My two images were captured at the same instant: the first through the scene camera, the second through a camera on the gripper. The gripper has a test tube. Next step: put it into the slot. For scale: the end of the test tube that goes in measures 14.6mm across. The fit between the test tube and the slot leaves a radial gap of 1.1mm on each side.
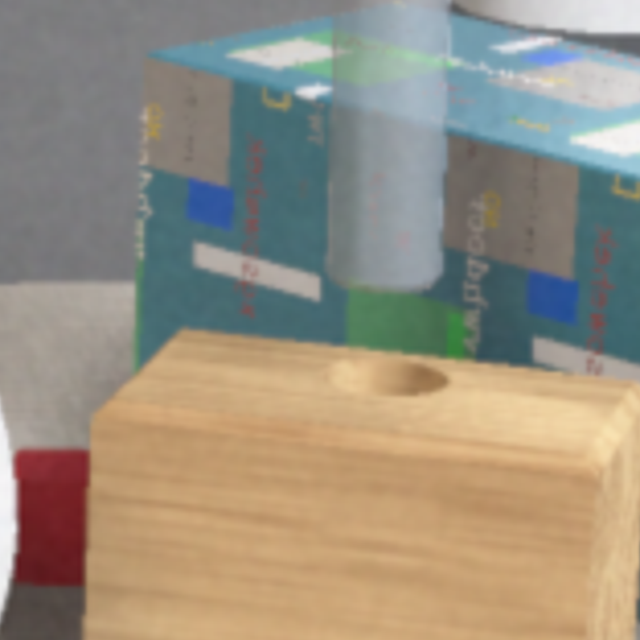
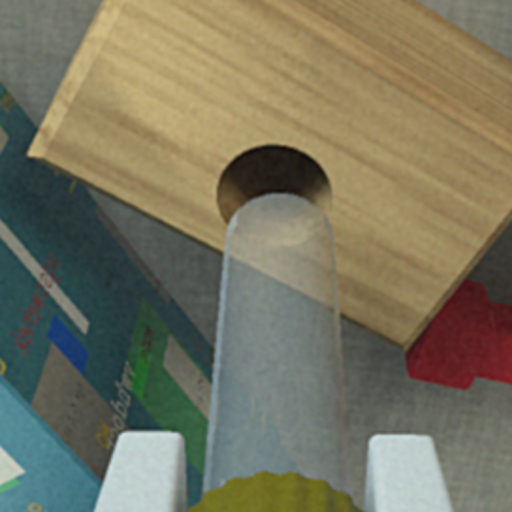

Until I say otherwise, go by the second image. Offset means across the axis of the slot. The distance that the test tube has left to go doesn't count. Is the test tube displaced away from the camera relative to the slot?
No

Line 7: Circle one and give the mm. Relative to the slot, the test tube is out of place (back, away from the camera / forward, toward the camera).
Forward, toward the camera, 0.8 mm

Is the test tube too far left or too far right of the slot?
right
